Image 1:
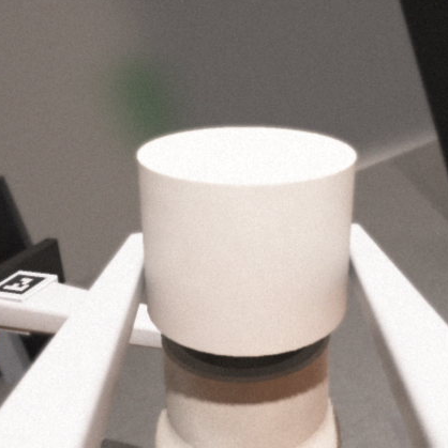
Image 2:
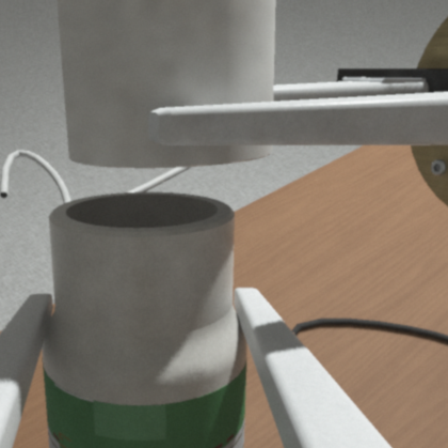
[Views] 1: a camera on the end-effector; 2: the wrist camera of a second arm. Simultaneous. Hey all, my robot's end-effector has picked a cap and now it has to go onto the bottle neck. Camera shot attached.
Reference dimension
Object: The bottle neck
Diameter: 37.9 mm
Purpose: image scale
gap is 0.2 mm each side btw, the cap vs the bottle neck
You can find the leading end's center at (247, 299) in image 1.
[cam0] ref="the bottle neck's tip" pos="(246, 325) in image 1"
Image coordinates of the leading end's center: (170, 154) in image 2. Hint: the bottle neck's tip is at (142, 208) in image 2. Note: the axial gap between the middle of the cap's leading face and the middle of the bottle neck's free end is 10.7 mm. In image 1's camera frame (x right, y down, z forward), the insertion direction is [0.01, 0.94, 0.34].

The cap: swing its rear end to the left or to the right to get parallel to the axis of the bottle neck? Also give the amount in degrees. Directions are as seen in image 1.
Left, 1°
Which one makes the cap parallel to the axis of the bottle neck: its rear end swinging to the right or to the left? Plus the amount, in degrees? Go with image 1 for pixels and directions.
Left, 1°
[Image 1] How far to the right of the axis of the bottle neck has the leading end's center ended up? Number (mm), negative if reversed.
0
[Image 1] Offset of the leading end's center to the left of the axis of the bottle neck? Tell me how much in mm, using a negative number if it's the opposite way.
0
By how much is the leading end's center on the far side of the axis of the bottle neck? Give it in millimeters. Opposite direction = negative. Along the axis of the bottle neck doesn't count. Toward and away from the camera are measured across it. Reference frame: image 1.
-7
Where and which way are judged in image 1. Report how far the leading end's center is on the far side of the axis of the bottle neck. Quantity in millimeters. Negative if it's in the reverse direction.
-7
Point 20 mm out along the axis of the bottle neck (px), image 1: (244, 245)
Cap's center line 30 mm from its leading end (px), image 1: (247, 160)
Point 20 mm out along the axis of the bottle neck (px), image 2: (139, 108)
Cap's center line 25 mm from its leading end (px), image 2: (166, 22)
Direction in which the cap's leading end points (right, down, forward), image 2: [0.03, 0.96, 0.29]
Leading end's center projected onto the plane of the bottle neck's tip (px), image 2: (170, 205)
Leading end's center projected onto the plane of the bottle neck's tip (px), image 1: (248, 342)
